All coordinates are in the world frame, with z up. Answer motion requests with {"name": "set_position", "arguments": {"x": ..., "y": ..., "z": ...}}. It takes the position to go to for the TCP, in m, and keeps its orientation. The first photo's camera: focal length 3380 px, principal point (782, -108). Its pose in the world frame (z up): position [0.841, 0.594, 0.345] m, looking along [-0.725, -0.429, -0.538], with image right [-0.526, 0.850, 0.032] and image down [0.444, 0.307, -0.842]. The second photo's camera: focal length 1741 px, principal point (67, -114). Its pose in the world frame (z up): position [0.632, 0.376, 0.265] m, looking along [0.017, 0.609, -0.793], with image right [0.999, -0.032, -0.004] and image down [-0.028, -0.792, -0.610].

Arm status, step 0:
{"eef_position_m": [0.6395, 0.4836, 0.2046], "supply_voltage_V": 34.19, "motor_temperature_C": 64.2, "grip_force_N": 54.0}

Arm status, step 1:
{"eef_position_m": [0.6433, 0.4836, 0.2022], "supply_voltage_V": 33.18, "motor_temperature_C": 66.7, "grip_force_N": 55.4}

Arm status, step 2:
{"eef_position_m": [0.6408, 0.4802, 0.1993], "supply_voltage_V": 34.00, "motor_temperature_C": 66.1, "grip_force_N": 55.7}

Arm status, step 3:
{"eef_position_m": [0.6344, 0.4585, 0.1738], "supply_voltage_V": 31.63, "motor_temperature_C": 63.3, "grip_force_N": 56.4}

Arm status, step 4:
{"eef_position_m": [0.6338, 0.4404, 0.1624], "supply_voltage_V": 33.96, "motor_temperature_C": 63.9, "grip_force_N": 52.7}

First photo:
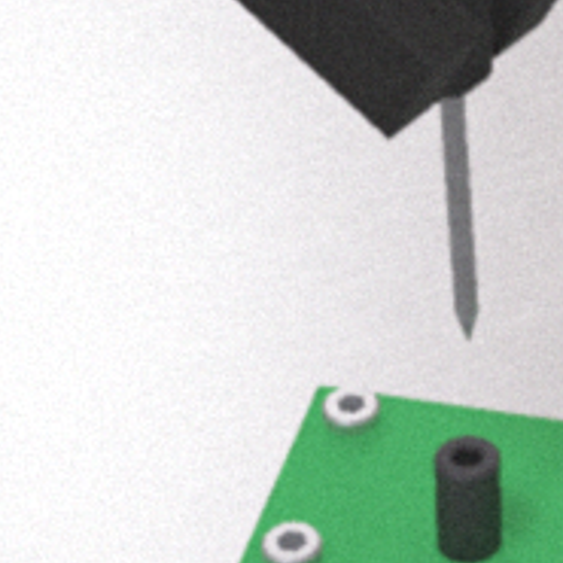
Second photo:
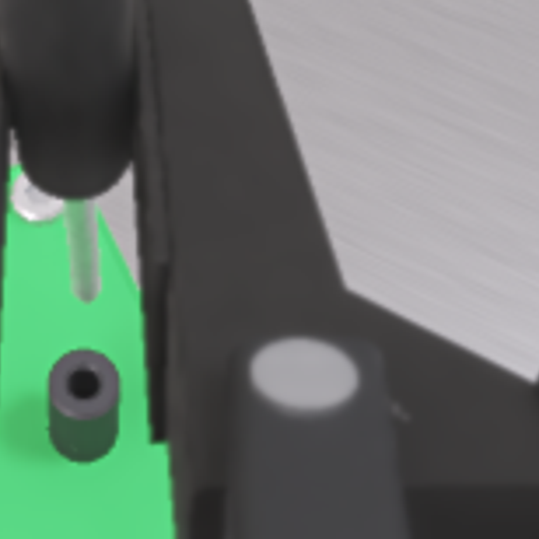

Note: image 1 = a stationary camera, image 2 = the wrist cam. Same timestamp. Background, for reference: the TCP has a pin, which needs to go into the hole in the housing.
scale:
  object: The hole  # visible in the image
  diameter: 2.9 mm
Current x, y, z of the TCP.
[0.6338, 0.4404, 0.1624]

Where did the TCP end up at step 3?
[0.6344, 0.4585, 0.1738]
